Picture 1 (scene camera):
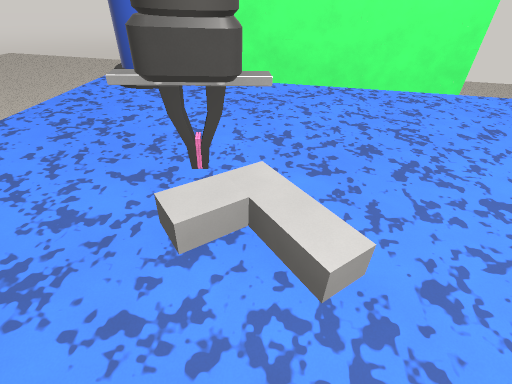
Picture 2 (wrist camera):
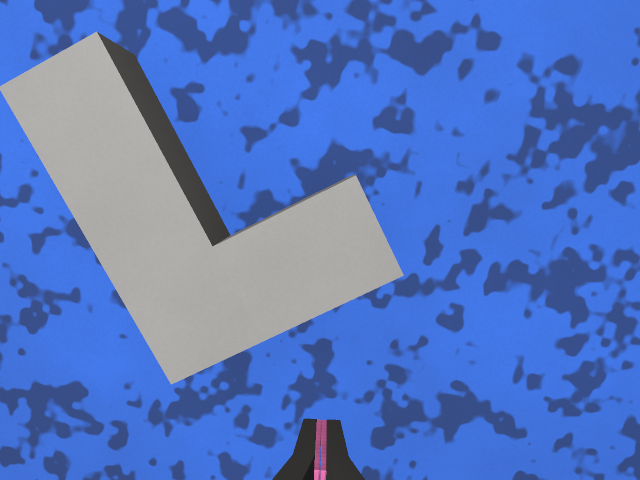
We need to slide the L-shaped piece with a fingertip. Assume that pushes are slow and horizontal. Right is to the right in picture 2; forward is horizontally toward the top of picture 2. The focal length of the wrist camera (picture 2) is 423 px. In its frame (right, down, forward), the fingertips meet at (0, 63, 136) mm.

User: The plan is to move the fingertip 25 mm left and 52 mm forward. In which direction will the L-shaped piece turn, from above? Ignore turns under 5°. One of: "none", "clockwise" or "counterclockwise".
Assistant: none

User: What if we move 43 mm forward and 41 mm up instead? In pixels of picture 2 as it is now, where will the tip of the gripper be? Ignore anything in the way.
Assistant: (317, 365)
